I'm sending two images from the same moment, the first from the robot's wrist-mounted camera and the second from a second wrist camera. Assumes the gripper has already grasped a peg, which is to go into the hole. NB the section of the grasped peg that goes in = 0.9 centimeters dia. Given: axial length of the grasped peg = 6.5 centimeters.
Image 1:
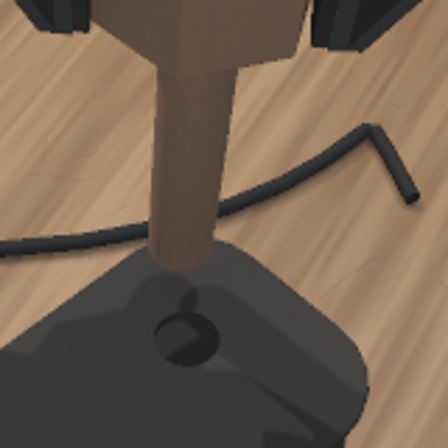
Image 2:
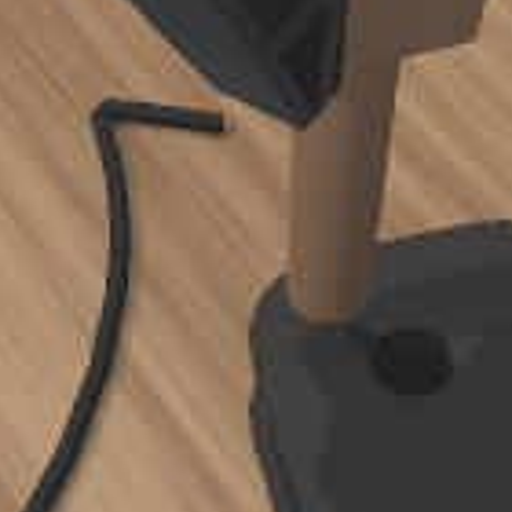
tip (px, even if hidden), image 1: (179, 250)
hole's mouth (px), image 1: (186, 338)
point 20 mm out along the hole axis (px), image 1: (198, 241)
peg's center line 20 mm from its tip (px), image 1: (190, 138)
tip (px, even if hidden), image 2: (327, 295)
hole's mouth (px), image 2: (411, 362)
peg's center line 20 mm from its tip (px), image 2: (340, 150)
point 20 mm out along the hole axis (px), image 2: (435, 231)
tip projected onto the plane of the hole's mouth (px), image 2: (324, 336)
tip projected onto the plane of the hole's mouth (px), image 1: (176, 281)

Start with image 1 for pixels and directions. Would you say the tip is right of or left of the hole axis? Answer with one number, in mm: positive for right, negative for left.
-2

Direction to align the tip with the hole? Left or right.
right

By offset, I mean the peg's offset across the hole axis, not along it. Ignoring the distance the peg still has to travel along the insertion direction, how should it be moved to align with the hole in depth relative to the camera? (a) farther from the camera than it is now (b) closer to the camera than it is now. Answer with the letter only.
b

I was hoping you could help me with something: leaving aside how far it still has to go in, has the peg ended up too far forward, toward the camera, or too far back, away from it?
back

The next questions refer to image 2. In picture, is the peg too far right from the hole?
No

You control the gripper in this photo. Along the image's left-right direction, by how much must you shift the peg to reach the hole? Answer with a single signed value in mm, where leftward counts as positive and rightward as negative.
-10 mm

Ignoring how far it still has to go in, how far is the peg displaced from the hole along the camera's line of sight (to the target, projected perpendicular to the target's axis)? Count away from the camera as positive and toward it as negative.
+2 mm

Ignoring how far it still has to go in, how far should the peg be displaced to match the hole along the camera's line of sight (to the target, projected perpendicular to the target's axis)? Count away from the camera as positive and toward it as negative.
-2 mm
